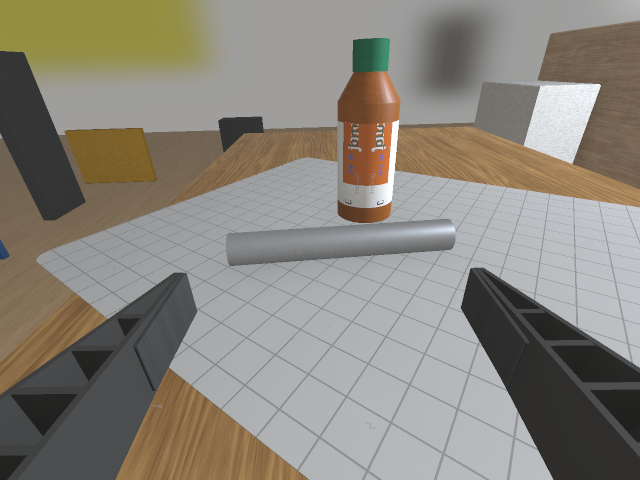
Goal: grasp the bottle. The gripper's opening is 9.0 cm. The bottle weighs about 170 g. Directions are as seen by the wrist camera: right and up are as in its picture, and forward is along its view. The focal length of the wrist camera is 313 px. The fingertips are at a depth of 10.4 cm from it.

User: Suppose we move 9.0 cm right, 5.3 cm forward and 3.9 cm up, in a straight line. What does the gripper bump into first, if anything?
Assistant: Nothing

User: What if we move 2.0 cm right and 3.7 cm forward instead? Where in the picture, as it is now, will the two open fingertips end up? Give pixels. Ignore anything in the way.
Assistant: [270, 279] and [472, 276]

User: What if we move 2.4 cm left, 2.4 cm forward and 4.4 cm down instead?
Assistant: [156, 390] and [377, 388]

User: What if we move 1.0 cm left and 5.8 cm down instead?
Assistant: [163, 465] and [435, 464]

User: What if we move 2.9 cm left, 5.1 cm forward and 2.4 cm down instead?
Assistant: [176, 322] and [357, 320]
